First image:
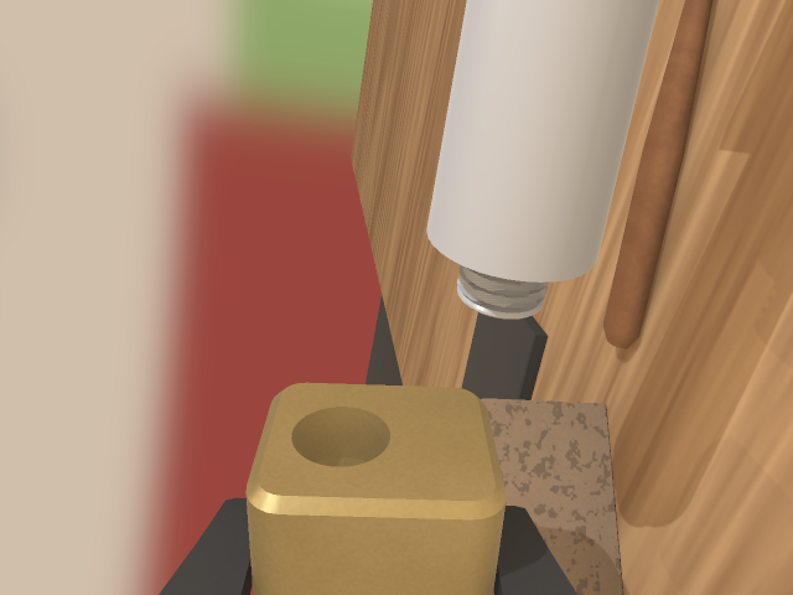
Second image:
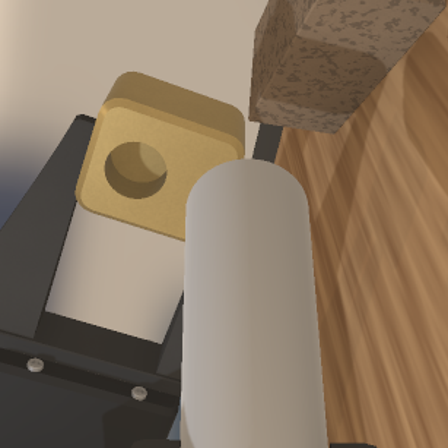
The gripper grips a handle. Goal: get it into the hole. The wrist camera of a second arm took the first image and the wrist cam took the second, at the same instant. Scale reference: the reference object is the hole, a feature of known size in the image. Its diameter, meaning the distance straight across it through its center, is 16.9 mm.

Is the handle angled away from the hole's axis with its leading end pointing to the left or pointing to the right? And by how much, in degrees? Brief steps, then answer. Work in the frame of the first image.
Leading end at [499, 297]
30 mm back along its center line: [533, 131]
If it were straight, that would be at [519, 125]
The difference has a component of 12.3 px to the right
At about 6.42 px/mm, that's 12.3 / 6.42 = 1.9 mm
Its rear end leans asin(1.9 / 30) = 4° that way, so its leading end points to the left
Answer: left, 4°

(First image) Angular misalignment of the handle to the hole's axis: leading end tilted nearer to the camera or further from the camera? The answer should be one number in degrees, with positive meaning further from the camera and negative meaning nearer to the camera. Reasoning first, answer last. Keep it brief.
If it were straight, the handle would be seen about 66° from end-on
It's seen about 61° from end-on
Its rear end leans 66 - 61 = 5° nearer to the camera, so its leading end points further from the camera
Answer: 5

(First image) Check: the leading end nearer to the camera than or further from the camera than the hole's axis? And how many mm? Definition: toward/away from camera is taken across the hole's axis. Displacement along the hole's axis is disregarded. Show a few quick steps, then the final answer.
The first image: leading end at [499, 297], hole at [341, 434]
The second image: leading end at [246, 187], hole at [135, 170]
Let g be the gap along the axis, d the offset away from the first image's camera, and s the offset to the right in the first image
s ≈ 26.0 mm
In the first image it looks 23.7 mm out along the axis: 0.8 g + 0.59 d - 0.08 s = 23.7
In the second image it looks -4.7 mm out along the axis: 0.41 g - 0.91 d + 0.06 s = -4.7
Solving: g = 20.4 mm, d = 16.1 mm
Answer: further, 16.1 mm

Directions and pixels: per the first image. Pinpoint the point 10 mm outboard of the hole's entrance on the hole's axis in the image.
[341, 385]

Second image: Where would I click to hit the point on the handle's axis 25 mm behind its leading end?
[248, 245]

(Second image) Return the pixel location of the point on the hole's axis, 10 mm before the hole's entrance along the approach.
[130, 185]

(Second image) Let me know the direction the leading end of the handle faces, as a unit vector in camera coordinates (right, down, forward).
[-0.06, -0.51, 0.86]

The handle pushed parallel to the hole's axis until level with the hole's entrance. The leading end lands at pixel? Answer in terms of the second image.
[246, 157]

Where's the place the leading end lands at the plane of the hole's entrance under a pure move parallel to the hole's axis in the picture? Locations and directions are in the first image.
[488, 394]
